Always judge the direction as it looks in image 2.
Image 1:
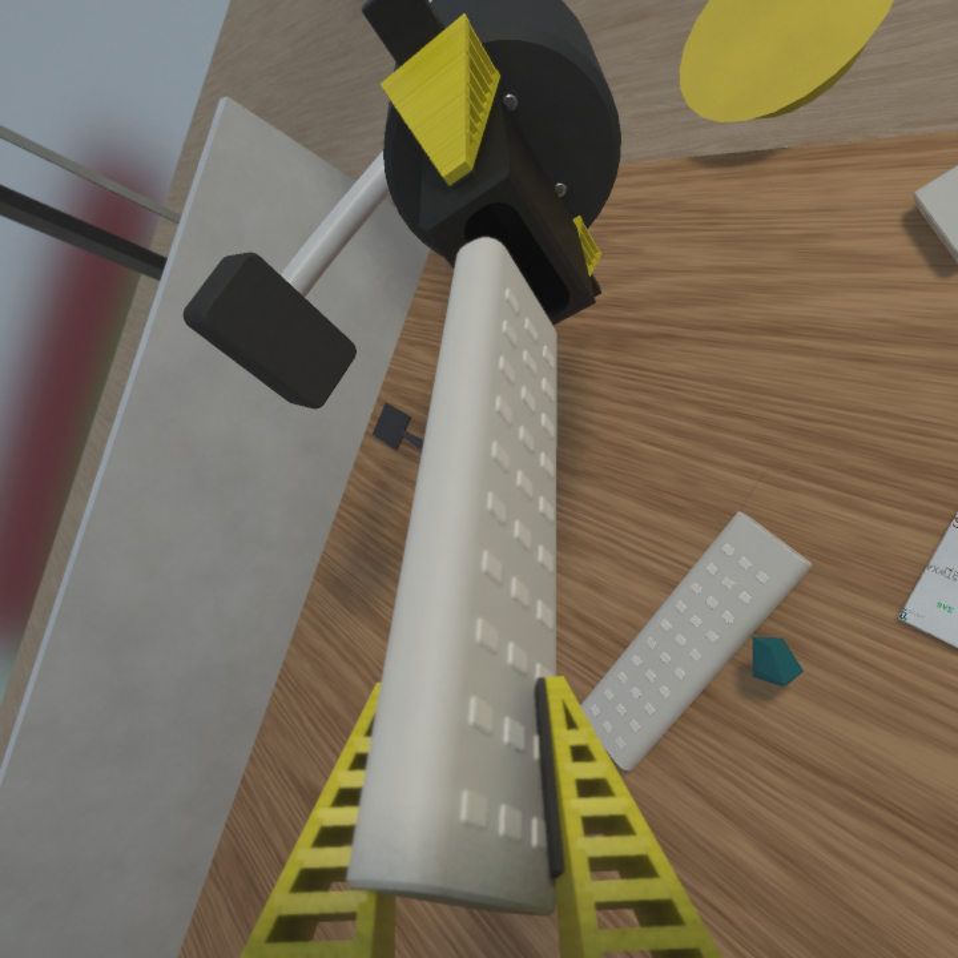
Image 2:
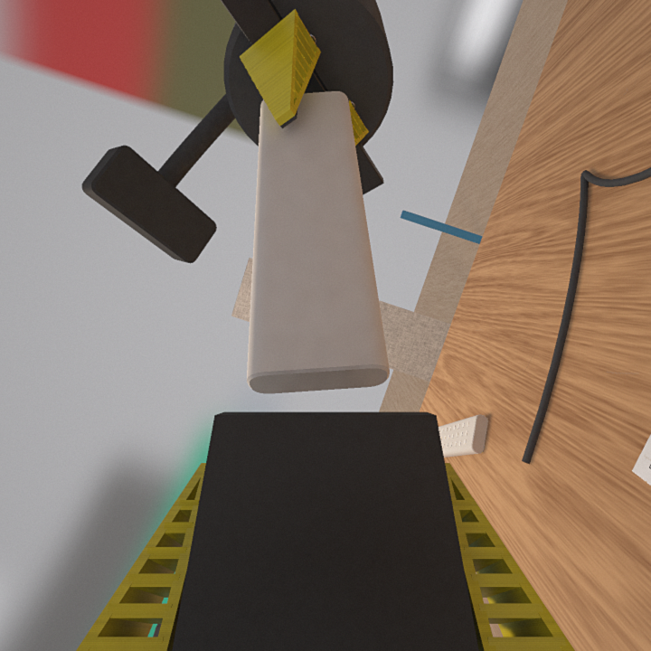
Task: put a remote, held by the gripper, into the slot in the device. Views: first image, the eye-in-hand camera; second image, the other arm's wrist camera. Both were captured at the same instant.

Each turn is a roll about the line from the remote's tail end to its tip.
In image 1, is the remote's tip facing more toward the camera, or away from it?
Away
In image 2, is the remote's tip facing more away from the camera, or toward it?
Toward
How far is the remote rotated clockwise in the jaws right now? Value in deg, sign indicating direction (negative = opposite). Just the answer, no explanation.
31
